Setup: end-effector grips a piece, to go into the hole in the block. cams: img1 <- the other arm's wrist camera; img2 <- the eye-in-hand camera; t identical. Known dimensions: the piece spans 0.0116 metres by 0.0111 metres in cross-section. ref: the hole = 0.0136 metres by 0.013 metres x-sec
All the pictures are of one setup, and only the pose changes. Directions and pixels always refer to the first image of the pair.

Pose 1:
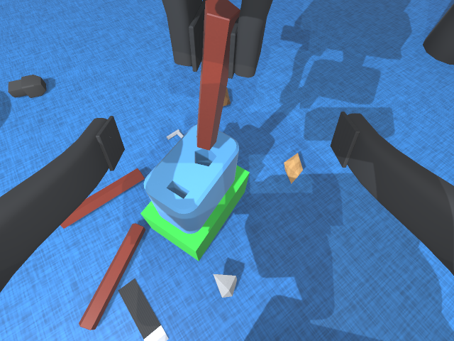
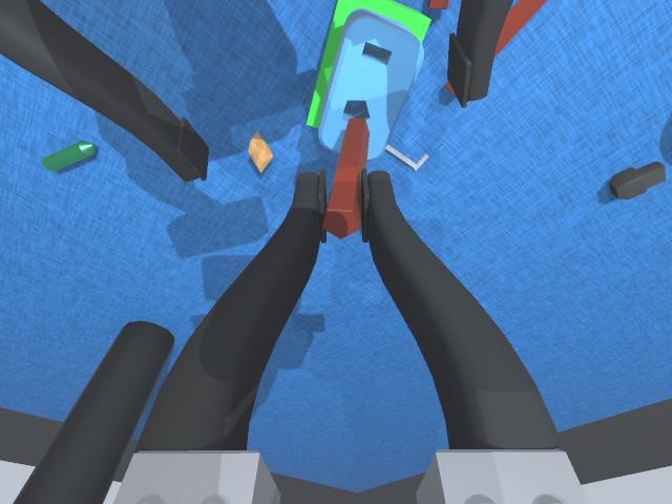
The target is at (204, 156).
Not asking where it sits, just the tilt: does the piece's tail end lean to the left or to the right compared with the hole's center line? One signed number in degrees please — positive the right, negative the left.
6

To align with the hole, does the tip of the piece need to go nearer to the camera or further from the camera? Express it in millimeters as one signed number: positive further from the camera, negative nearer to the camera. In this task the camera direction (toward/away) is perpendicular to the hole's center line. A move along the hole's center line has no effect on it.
-3.9
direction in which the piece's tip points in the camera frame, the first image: [-0.13, 0.46, 0.88]
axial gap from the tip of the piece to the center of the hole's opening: 9.1 mm

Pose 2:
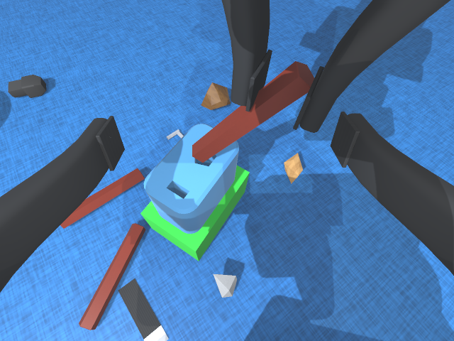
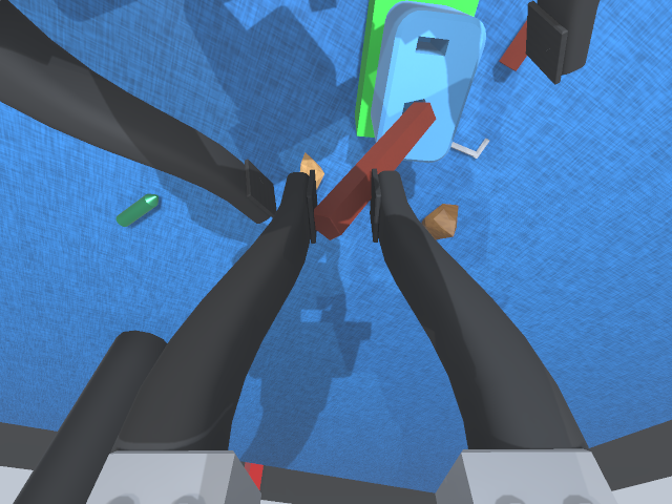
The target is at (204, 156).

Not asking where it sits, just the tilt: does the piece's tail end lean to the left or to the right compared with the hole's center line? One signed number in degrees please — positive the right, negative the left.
34

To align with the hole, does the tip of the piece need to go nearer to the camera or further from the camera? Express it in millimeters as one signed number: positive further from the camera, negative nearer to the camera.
0.6
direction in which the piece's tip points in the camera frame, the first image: [-0.59, 0.32, 0.74]
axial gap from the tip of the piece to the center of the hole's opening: 5.3 mm

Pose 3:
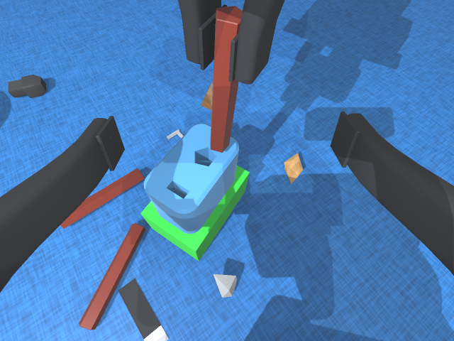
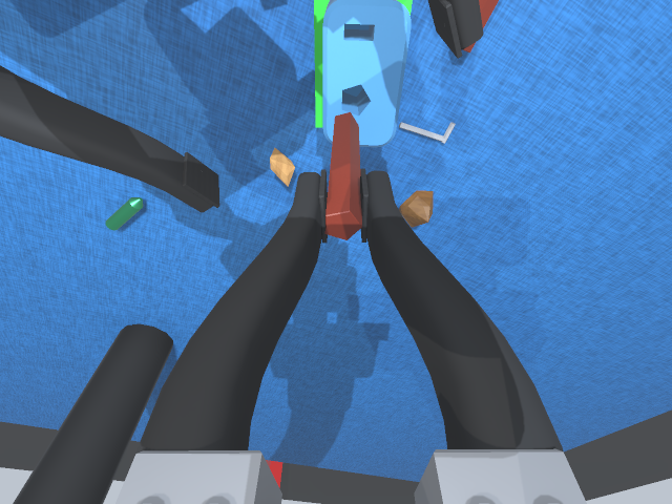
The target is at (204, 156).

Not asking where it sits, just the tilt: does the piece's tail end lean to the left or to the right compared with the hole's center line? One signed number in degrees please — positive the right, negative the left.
3

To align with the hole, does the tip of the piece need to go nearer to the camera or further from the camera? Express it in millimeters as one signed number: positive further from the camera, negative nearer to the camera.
-5.2
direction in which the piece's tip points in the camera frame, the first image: [-0.07, 0.50, 0.86]
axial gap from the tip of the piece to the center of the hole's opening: 4.4 mm
